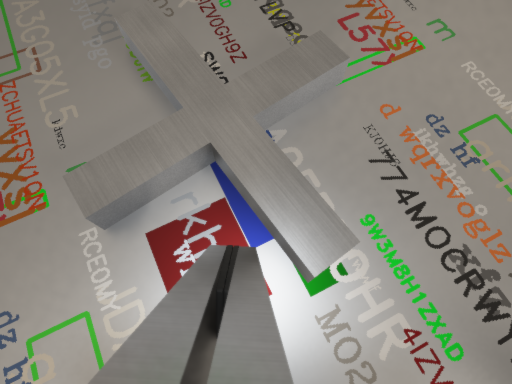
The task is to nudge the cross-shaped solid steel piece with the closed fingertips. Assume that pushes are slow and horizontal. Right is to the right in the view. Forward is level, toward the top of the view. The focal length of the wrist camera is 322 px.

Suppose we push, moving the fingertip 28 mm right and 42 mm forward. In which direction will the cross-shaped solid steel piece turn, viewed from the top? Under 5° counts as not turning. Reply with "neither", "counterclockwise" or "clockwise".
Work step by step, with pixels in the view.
The push goes from (233, 266) to (304, 163).
In the view, it goes mostly up.
The center of mass is at (219, 123).
The push's line passes right of the center of mass.
Pushing up, right of the center of mass, turns it counterclockwise.
Answer: counterclockwise

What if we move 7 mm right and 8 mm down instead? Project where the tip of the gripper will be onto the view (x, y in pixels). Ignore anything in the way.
(252, 269)

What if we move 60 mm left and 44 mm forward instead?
(91, 158)
